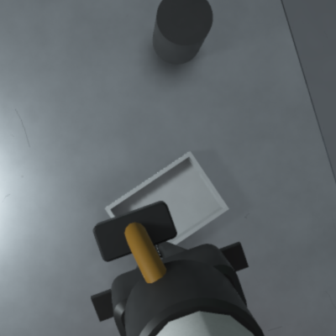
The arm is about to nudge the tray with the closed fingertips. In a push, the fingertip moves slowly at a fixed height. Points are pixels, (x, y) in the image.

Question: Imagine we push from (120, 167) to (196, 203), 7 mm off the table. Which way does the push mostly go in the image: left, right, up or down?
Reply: right

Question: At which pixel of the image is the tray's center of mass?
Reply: (165, 207)

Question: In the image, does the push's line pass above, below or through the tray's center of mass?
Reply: Above it

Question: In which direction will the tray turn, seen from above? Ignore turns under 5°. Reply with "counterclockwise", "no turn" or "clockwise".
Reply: clockwise
